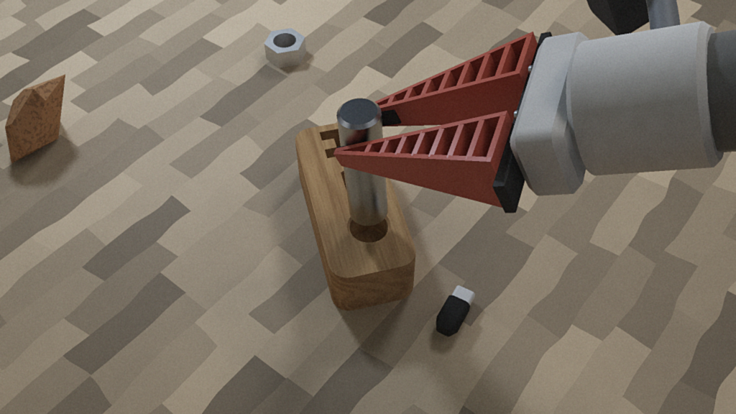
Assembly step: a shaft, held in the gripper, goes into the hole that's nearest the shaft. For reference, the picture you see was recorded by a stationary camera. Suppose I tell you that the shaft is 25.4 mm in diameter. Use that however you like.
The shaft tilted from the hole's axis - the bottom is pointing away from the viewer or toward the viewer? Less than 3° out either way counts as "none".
none
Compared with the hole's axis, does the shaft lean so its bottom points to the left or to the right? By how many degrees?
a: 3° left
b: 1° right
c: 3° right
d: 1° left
c
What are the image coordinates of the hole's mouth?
[368, 225]
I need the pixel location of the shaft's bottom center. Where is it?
[368, 212]
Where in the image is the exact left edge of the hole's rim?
[349, 225]
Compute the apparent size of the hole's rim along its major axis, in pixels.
39 px
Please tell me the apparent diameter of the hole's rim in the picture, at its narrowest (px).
30 px
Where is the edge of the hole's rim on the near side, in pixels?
[369, 241]
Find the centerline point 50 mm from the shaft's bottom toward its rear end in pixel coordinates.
[363, 161]
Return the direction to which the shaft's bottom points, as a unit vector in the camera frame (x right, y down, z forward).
[0.06, 0.63, 0.78]
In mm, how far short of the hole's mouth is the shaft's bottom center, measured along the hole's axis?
14.3 mm
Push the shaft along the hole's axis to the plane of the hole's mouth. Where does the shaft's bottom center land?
[368, 225]
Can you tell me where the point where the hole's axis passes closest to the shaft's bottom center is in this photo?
[368, 212]
